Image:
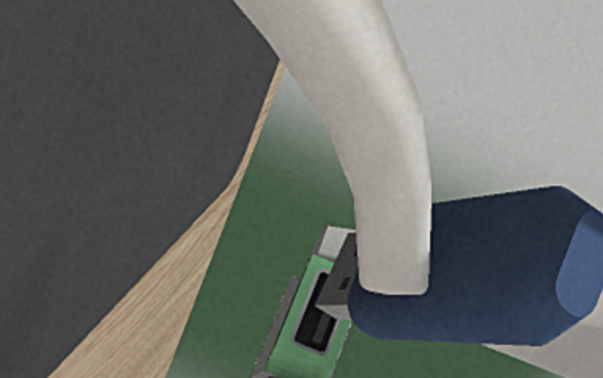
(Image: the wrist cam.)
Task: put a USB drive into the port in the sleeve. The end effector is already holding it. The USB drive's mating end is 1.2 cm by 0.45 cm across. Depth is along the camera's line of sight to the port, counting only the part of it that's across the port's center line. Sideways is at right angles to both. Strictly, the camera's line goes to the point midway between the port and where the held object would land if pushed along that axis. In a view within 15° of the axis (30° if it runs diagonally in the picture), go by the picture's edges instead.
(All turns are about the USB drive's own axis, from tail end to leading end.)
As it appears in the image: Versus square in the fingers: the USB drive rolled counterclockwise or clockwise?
clockwise
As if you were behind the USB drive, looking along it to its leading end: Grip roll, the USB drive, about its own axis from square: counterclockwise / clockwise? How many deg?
clockwise, 28 deg
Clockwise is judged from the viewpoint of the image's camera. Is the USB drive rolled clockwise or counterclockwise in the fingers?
clockwise
